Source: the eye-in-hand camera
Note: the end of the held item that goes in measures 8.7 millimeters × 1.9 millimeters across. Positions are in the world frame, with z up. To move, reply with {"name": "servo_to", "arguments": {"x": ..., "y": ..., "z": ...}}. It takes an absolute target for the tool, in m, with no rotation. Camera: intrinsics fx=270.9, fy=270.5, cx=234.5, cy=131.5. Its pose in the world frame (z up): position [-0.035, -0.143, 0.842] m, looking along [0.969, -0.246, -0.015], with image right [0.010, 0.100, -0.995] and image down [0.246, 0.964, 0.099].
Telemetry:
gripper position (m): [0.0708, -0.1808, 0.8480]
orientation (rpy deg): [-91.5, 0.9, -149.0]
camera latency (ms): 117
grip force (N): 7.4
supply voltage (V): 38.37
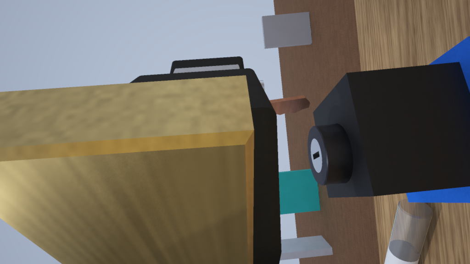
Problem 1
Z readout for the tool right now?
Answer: 0.8480

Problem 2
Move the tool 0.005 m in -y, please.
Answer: {"name": "servo_to", "arguments": {"x": 0.0708, "y": -0.1858, "z": 0.8480}}
